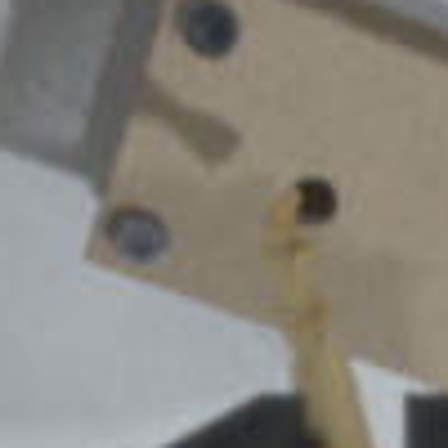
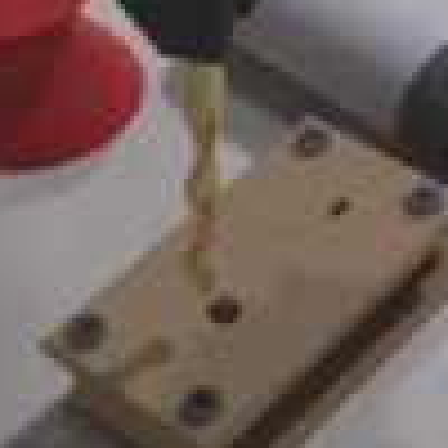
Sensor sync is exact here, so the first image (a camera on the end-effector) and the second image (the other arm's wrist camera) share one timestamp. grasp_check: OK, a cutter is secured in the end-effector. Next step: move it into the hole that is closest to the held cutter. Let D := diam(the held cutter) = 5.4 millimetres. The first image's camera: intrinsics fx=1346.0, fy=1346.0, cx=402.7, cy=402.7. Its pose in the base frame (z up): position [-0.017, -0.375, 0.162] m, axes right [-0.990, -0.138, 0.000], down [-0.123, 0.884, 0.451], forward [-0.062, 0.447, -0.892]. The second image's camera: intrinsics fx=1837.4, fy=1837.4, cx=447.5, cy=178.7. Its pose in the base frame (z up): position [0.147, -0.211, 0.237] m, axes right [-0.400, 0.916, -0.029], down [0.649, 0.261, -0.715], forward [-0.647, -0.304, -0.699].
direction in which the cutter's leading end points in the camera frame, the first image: [-0.17, -0.52, 0.84]
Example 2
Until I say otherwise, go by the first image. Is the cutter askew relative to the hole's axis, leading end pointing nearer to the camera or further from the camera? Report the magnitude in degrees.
2° nearer
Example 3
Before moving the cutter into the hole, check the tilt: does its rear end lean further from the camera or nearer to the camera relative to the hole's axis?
further
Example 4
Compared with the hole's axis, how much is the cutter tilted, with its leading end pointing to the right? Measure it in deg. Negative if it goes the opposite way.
-11
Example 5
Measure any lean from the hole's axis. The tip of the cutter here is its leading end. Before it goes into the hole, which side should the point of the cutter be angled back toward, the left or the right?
It should be angled back toward the right.
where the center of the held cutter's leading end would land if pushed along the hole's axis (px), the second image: (205, 321)
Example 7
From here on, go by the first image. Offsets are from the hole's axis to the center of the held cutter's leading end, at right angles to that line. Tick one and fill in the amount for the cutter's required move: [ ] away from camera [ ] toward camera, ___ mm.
Away from camera, 1.3 mm
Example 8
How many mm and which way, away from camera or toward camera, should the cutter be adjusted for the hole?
1.3 mm away from the camera.
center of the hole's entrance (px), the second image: (223, 311)
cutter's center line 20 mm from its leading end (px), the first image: (301, 295)
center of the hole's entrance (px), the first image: (312, 202)
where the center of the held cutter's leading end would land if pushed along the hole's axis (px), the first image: (287, 184)
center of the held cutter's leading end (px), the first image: (281, 208)
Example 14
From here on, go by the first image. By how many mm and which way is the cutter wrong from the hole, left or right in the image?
3.1 mm left
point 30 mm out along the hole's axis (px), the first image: (292, 307)
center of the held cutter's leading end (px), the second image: (199, 285)
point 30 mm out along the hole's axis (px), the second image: (200, 175)
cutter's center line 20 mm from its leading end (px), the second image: (201, 181)
